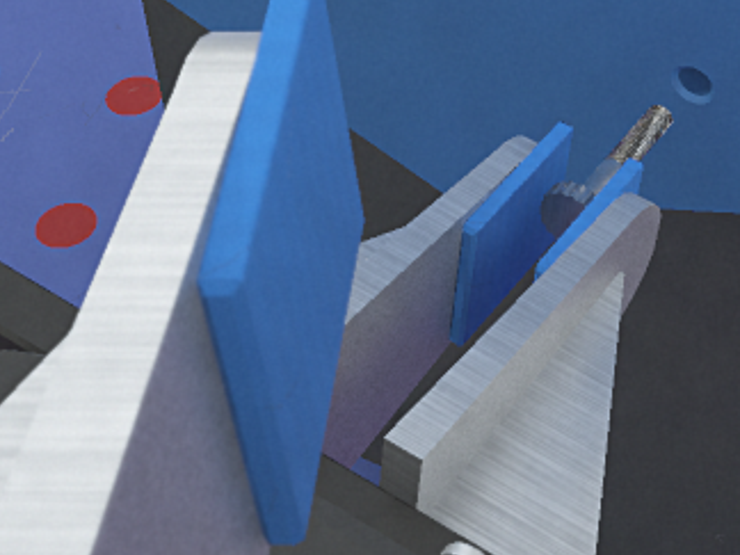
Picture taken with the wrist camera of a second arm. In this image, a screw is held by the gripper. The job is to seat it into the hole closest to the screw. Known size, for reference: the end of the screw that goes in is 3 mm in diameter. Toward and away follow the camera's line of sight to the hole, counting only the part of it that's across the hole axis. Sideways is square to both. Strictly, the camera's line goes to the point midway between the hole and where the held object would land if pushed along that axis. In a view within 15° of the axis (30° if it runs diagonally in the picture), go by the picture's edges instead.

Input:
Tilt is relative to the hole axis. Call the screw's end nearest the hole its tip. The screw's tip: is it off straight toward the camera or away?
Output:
Away, by 3°.
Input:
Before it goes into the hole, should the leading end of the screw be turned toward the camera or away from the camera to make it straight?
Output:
toward
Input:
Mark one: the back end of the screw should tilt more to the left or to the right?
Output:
right
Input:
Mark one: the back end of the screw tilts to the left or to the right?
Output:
left
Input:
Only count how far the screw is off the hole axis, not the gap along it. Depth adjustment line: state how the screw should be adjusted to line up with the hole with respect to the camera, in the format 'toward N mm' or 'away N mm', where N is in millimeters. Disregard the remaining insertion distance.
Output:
away 2 mm
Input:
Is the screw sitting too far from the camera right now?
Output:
No
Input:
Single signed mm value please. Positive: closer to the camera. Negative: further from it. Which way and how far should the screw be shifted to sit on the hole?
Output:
-2
